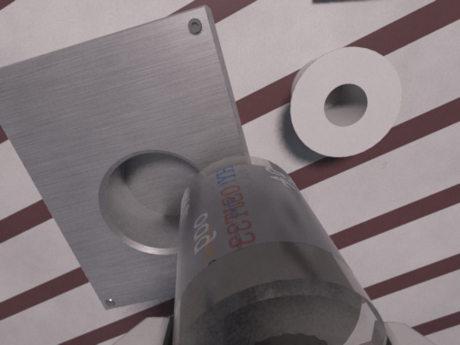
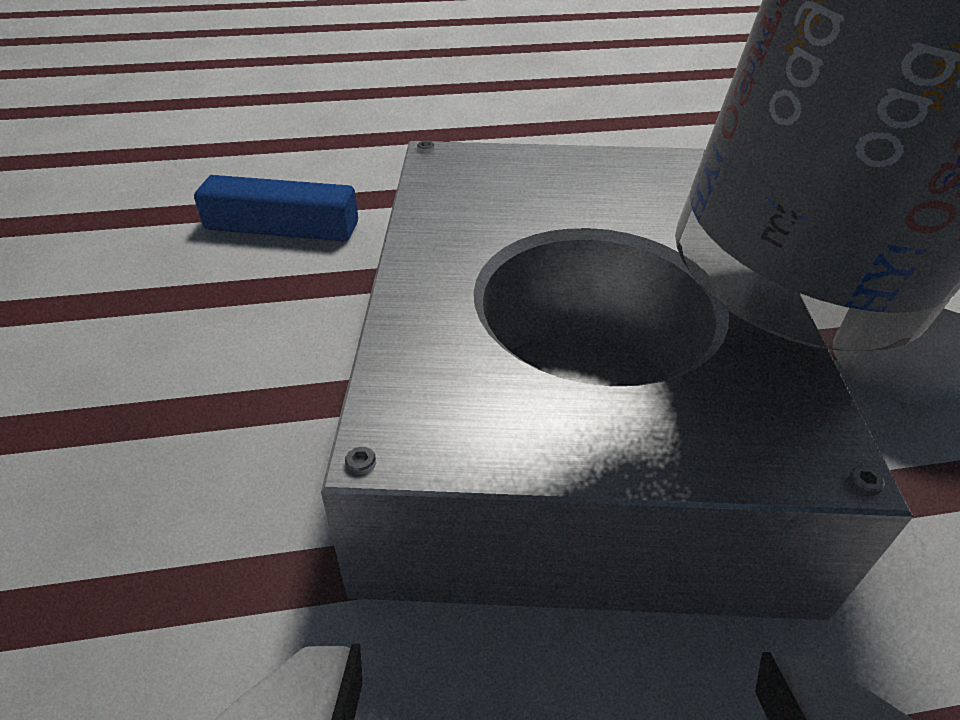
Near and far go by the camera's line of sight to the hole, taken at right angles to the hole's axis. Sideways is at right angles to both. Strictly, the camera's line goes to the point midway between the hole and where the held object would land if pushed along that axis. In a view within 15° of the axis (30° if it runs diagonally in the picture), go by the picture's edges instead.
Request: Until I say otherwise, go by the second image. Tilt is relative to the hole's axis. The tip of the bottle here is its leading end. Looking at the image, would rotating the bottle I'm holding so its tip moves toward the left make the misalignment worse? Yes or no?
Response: Yes
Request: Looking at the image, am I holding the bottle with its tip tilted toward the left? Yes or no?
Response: Yes
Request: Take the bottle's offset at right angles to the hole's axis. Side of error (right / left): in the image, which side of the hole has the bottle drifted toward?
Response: Right
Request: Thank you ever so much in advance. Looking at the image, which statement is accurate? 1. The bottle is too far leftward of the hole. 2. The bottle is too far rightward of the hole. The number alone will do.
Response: 2
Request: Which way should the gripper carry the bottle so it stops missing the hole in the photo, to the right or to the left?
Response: It should carry it to the left.
